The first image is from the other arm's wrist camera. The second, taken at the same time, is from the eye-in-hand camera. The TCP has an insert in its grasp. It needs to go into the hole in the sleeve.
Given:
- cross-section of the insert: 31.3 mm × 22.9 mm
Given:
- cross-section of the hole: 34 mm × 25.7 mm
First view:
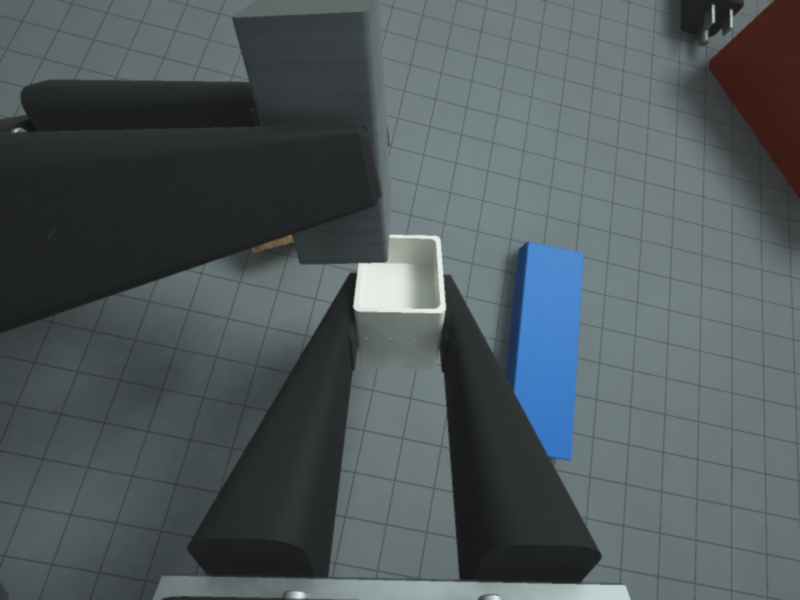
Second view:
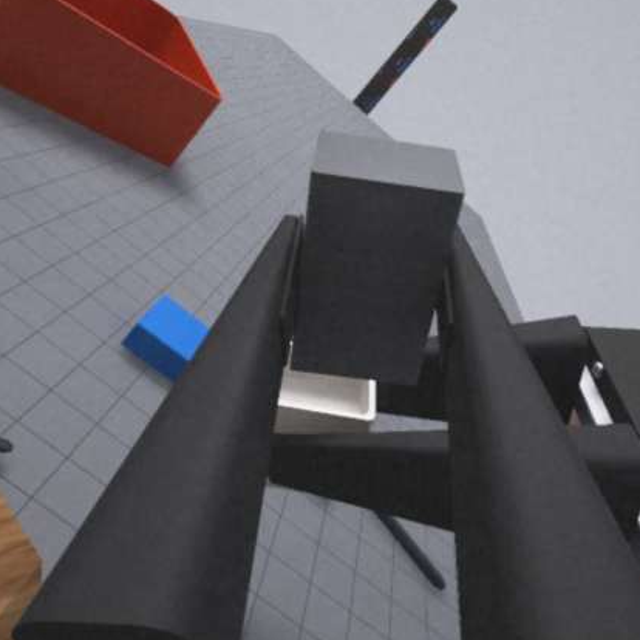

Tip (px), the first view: [349, 228]
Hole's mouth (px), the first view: [400, 270]
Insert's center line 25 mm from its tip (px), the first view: [336, 140]
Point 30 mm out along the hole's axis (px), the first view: [401, 194]
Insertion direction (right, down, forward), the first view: [-0.01, 0.66, 0.75]
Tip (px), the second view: [354, 347]
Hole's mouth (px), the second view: [313, 375]
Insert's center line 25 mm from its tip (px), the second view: [369, 266]
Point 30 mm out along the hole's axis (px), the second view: [332, 291]
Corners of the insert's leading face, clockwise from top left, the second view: [299, 312], [412, 327], [416, 386], [288, 370]
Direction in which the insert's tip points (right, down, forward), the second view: [-0.15, 0.84, 0.52]
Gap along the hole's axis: 23.7 mm
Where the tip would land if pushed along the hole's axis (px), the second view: [337, 415]
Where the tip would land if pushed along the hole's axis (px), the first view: [355, 286]
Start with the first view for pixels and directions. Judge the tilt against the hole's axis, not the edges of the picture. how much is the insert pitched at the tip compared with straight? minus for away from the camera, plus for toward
+4°
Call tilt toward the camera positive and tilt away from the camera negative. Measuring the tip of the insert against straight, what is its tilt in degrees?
+4°
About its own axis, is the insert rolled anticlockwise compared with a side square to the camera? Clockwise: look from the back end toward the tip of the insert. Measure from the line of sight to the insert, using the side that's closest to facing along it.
No
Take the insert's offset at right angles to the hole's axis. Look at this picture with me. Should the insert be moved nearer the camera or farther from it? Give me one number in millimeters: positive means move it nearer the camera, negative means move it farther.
-6.9 mm
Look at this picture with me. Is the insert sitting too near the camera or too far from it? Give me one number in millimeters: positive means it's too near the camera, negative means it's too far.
+6.9 mm
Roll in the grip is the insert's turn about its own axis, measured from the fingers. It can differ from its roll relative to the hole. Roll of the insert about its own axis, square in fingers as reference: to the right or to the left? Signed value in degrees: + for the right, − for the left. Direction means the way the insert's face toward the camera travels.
0
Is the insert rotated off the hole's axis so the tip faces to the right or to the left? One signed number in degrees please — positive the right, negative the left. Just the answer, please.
3
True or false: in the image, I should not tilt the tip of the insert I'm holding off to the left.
False
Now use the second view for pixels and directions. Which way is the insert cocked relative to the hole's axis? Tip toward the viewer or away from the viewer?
Away
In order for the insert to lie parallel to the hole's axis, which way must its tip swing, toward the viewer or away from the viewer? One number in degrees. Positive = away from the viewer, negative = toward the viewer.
-4
